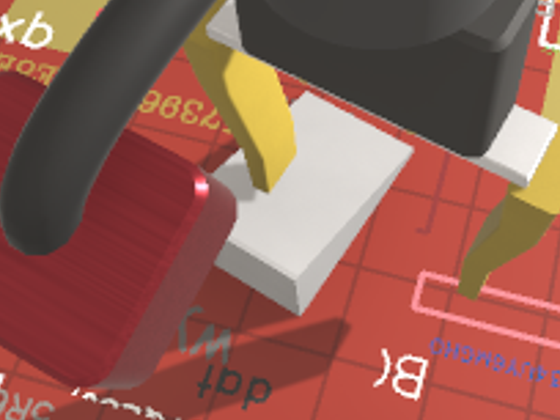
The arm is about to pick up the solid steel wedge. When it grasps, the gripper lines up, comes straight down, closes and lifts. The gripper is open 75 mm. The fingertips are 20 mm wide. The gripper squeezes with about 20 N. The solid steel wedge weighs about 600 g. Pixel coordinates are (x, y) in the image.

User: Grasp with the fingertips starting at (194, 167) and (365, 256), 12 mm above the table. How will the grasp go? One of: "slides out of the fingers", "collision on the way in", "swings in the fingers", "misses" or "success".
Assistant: success
